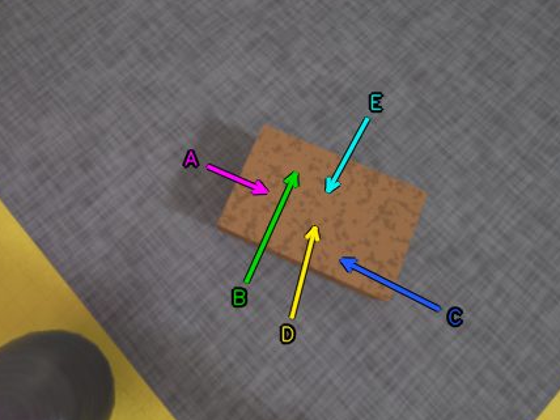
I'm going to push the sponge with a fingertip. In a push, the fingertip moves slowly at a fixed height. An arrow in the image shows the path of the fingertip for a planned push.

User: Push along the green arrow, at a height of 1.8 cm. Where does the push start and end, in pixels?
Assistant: From (246, 281) to (295, 174)

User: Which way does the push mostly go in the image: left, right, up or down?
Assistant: up

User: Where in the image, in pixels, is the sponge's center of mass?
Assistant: (318, 212)

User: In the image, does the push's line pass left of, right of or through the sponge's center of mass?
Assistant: Left of it

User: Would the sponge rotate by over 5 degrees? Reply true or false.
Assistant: true
